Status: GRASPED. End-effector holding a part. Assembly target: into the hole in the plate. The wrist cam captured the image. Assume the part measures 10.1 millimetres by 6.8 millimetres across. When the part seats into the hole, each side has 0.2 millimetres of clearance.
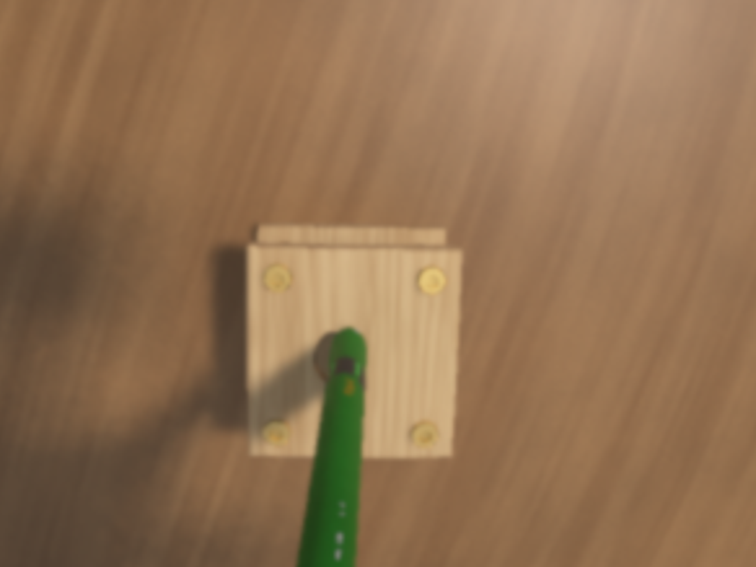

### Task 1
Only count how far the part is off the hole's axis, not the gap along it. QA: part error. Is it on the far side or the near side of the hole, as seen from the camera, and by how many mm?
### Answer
Near side, 1.4 mm
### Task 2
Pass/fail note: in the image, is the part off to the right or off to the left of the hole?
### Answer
Off to the right
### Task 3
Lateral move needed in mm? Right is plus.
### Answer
-3.0 mm
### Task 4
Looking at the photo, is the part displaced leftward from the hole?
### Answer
No
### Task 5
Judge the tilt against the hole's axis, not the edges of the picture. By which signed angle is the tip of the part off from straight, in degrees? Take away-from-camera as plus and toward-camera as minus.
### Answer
-5°
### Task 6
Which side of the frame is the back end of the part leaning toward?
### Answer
Left
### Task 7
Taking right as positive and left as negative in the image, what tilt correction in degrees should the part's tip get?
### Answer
-4°
